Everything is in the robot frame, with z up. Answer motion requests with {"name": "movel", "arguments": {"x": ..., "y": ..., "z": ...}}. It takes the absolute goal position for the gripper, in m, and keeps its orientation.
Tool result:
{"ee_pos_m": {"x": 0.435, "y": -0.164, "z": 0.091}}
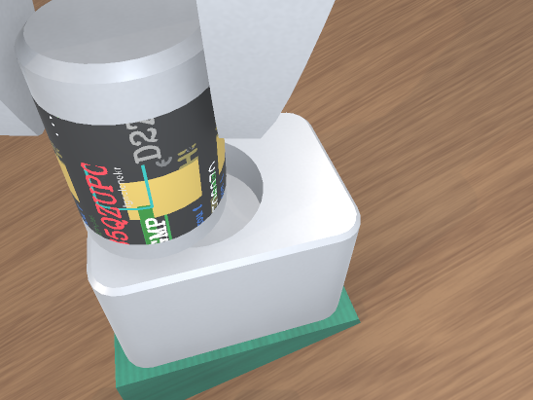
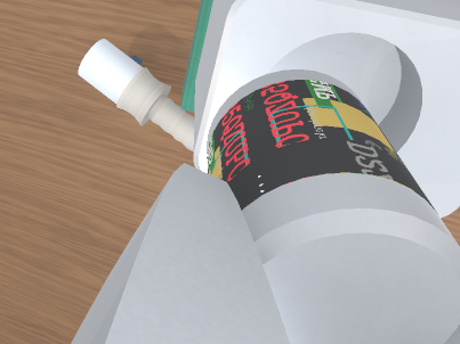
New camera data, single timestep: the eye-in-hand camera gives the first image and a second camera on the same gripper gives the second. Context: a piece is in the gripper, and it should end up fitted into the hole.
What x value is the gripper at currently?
0.435
